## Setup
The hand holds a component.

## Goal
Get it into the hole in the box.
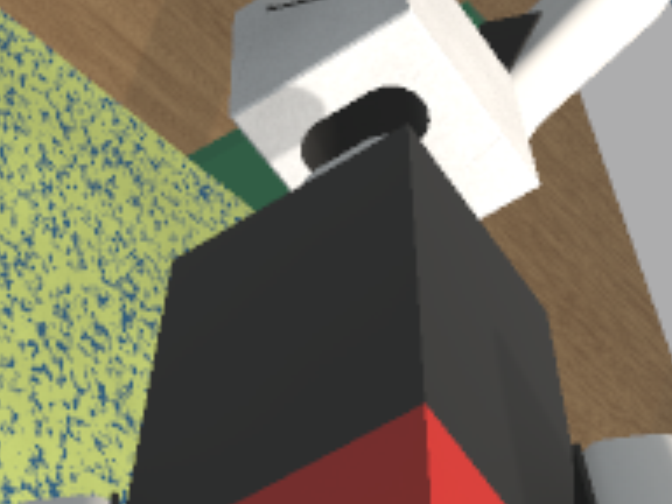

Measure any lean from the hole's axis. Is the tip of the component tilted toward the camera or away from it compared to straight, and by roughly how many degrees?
Away from the camera, 3°
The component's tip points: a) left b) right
b
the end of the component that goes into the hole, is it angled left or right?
right
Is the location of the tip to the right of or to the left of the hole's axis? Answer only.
left
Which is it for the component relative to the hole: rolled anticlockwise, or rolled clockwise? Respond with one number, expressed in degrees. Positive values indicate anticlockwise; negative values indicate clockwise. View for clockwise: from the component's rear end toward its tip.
0
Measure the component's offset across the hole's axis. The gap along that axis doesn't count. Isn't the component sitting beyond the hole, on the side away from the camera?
No
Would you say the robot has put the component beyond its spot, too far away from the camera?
No
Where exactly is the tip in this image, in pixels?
(359, 179)
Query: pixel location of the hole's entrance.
(364, 134)
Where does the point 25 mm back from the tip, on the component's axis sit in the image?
(360, 290)
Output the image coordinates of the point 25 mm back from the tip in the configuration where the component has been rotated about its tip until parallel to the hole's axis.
(370, 299)
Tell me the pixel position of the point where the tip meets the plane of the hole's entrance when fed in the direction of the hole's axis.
(354, 120)
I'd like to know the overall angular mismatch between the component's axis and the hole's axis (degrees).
4
